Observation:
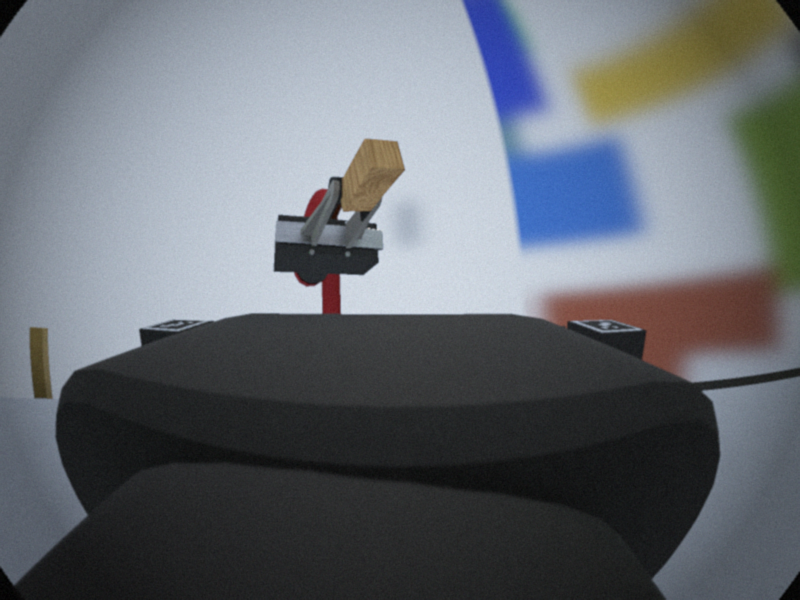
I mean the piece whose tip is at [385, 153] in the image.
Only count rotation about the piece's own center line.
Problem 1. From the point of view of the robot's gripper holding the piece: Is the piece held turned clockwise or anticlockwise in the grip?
clockwise
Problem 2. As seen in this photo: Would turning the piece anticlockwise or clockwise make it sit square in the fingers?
clockwise
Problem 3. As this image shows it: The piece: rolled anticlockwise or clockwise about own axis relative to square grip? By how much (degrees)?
10° anticlockwise
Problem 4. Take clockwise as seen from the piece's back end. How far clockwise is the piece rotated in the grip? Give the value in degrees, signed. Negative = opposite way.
10
